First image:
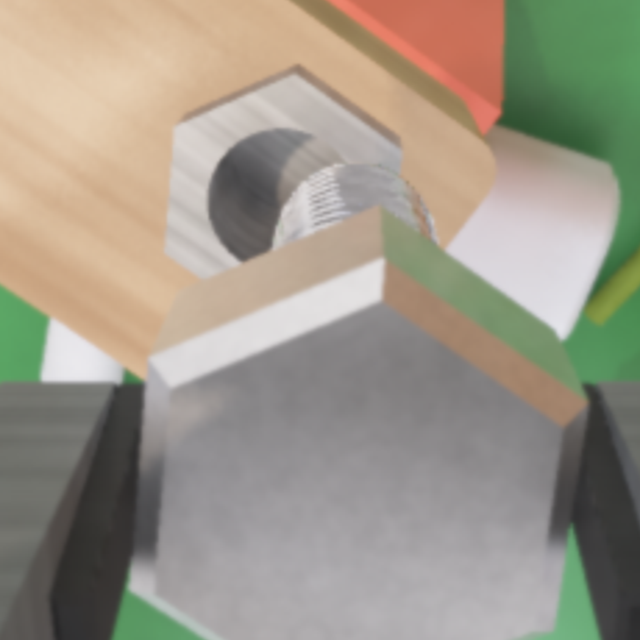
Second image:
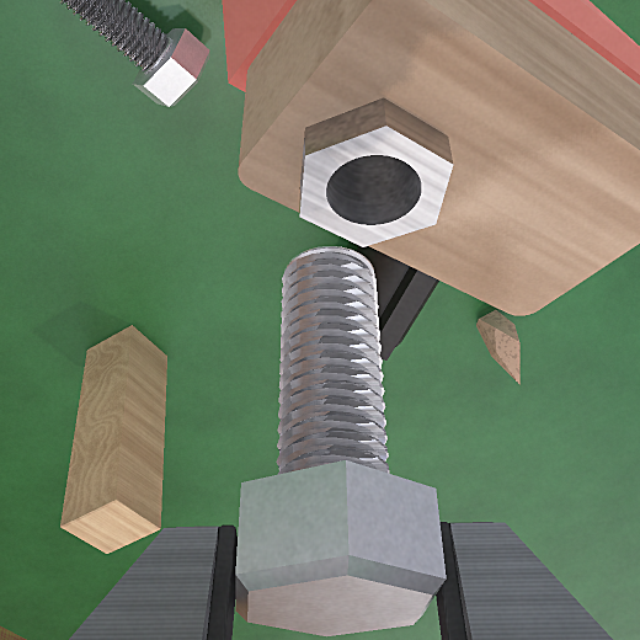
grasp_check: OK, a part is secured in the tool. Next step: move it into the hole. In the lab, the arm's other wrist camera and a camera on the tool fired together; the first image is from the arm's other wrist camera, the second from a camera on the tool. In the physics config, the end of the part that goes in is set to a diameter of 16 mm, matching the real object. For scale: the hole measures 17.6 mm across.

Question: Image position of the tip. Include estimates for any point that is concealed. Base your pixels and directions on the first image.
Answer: (355, 235)
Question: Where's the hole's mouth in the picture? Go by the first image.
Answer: (282, 202)
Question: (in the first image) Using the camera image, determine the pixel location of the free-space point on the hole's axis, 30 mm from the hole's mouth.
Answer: (262, 287)
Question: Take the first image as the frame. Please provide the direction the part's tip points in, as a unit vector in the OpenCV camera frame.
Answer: [0.00, -0.19, 0.98]
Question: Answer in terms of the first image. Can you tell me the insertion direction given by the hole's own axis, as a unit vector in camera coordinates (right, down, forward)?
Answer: [0.00, -0.19, 0.98]
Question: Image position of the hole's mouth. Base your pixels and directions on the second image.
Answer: (373, 191)
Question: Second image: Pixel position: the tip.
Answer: (329, 274)
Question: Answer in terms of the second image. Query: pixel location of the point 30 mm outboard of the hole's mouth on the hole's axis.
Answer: (383, 323)
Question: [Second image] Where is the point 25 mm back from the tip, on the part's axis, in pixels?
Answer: (331, 403)
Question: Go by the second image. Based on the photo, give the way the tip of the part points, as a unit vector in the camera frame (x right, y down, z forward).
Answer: [-0.01, -0.77, 0.63]
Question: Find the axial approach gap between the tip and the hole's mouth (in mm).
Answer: 18
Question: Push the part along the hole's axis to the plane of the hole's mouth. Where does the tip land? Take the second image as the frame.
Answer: (327, 198)
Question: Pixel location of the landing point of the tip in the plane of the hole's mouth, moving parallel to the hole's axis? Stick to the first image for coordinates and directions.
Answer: (355, 189)
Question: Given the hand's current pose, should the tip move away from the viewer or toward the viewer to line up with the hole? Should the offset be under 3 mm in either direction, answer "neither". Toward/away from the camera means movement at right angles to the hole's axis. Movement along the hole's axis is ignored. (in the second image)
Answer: neither
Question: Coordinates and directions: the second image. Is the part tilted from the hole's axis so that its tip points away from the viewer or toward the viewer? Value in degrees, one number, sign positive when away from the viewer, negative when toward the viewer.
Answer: 0
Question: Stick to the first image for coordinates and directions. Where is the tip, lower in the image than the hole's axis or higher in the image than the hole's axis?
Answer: Higher
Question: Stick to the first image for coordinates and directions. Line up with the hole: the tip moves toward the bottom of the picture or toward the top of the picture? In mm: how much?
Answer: 2 mm down
